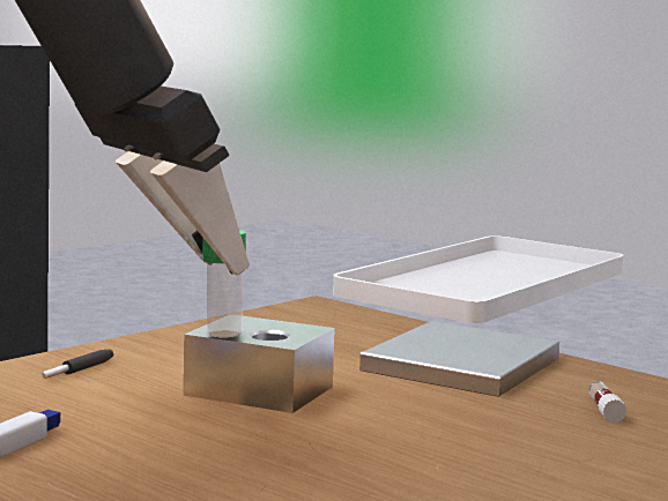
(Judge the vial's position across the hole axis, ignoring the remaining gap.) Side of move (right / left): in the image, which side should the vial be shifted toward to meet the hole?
Right
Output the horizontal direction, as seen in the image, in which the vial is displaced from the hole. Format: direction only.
left
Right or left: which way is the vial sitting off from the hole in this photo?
left
